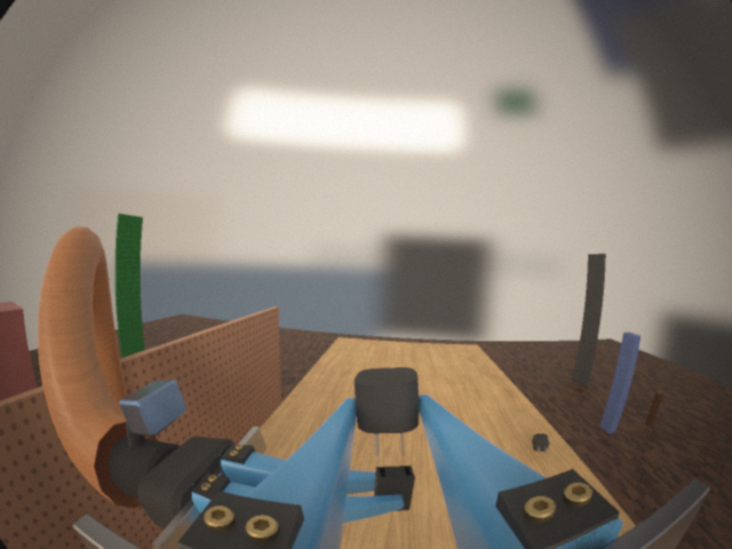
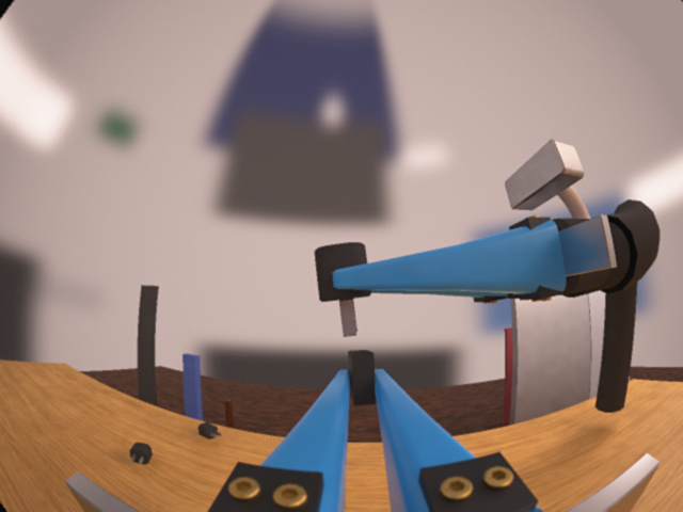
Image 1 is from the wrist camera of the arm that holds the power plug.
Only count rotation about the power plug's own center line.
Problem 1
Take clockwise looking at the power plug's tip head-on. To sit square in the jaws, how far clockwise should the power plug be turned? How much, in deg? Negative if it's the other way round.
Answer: 5
